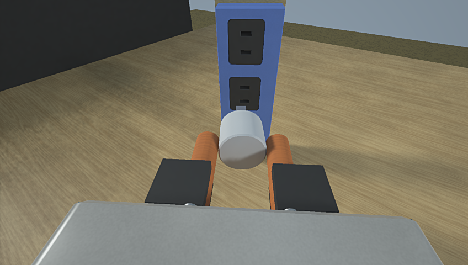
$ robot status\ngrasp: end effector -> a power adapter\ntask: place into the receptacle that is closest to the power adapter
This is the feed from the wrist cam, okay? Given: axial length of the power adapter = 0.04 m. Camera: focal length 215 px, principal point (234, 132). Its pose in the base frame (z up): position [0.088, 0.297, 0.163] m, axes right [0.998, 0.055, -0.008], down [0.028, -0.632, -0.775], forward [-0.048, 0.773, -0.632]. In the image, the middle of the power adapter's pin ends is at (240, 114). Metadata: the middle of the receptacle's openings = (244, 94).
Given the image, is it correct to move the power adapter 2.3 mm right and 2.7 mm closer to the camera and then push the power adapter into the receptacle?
No. That move goes the wrong way. Tilt the power adapter's rear end 3° left and 3° farther from the camera, pivoting on its tip. Move the power adapter 2.3 mm right and 2.7 mm farther from the camera. Then push it straight in.
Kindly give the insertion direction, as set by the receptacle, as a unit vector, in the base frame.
[0.00, 1.00, 0.00]
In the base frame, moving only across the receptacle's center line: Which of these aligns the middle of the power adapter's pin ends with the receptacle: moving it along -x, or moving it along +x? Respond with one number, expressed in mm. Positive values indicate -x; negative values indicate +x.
-2.2
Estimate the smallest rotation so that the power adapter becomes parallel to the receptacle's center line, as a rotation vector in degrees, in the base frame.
[3, 0, -3]
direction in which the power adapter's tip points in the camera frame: [0.00, -0.60, 0.80]
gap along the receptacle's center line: 33.1 mm
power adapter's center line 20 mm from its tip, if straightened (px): (239, 132)
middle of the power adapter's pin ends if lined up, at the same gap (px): (243, 117)
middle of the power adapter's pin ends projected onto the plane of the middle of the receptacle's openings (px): (241, 91)
